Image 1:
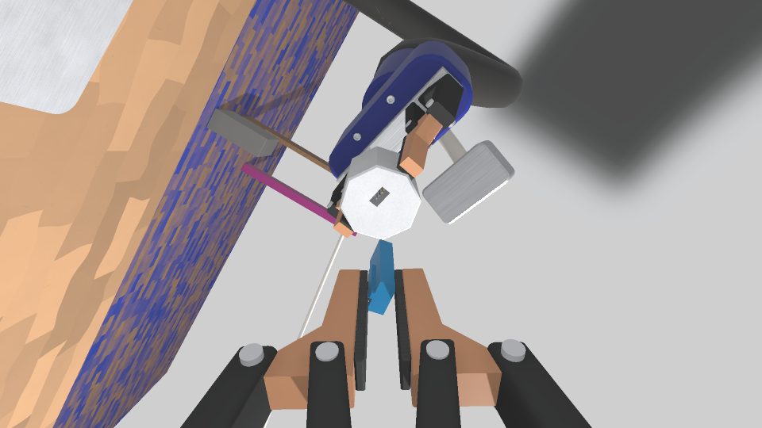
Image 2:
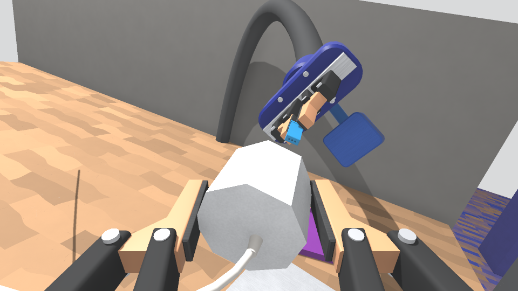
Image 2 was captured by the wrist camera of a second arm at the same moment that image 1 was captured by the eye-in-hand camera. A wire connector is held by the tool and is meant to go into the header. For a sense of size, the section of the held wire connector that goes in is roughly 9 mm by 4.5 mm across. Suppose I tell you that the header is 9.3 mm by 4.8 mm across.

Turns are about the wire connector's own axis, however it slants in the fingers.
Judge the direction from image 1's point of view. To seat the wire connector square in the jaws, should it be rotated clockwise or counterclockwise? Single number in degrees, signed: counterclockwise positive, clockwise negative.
22
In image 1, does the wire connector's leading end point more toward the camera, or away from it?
Away
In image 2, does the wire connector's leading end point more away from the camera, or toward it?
Toward
